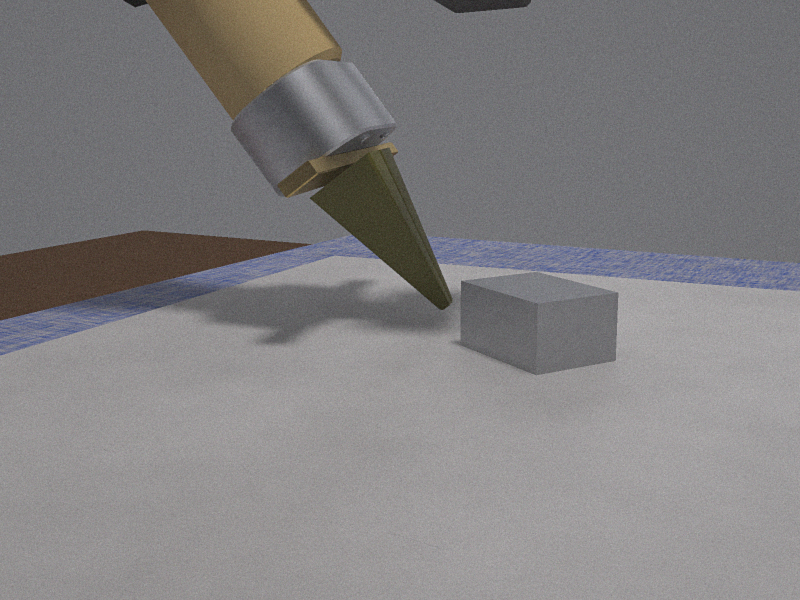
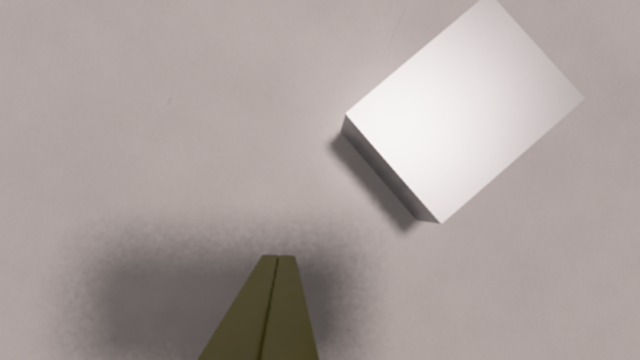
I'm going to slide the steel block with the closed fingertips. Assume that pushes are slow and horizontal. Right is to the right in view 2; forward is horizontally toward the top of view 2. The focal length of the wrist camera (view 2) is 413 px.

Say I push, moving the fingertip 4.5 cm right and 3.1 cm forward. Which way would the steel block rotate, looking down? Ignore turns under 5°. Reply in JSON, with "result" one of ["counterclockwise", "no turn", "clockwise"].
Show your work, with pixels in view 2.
The push goes from (279, 259) to (439, 147).
In view 2, it goes mostly right.
The center of mass is at (449, 117). Projected to the push's height, it's at (442, 121).
The push's line passes below the center of mass.
Pushing right, below the center of mass, turns it counterclockwise.
Answer: {"result": "counterclockwise"}
